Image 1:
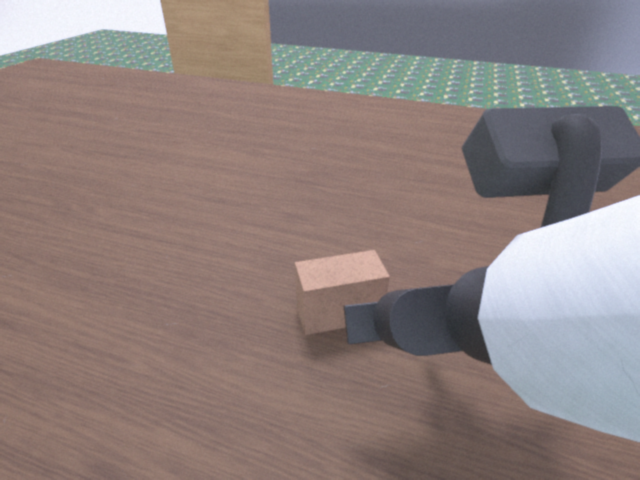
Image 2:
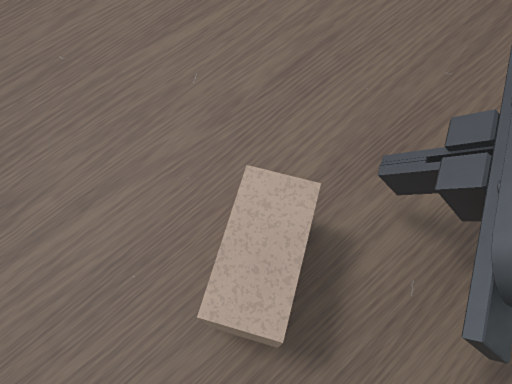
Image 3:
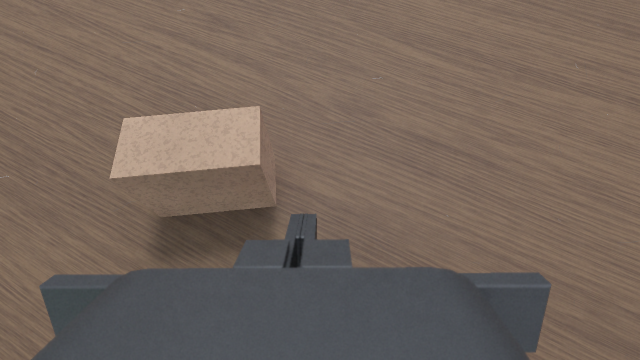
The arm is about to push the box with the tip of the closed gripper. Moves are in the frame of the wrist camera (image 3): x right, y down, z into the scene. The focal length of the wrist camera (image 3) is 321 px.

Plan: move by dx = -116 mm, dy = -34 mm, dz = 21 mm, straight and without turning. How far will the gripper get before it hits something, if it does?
About 55 mm

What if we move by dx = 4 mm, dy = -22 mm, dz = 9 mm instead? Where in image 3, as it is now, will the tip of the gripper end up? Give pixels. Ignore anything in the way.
[314, 178]

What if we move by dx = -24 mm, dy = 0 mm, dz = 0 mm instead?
[247, 231]

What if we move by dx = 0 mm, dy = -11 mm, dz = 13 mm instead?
[306, 203]

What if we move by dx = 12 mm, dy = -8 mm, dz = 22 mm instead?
[332, 206]

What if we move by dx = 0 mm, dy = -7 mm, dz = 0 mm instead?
[304, 213]

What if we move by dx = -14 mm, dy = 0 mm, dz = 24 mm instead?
[277, 223]
